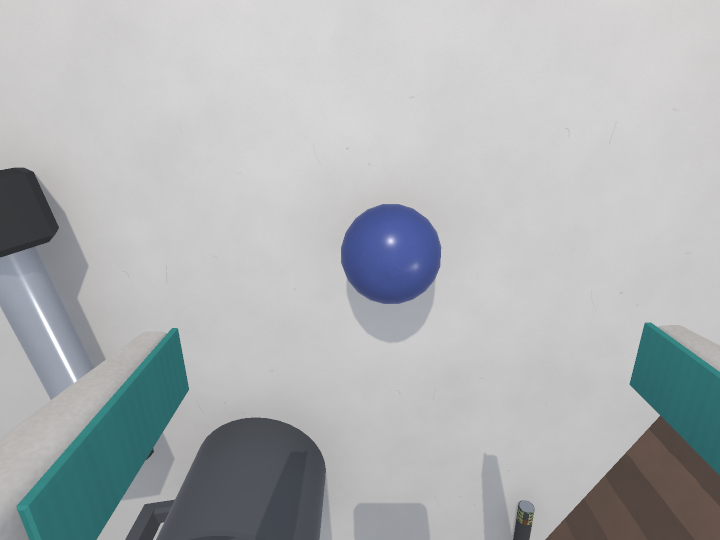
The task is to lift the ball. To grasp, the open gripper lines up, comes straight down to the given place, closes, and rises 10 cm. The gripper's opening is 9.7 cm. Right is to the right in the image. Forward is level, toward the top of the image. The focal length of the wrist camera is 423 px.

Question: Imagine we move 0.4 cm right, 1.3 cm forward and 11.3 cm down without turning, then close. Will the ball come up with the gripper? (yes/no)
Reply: no
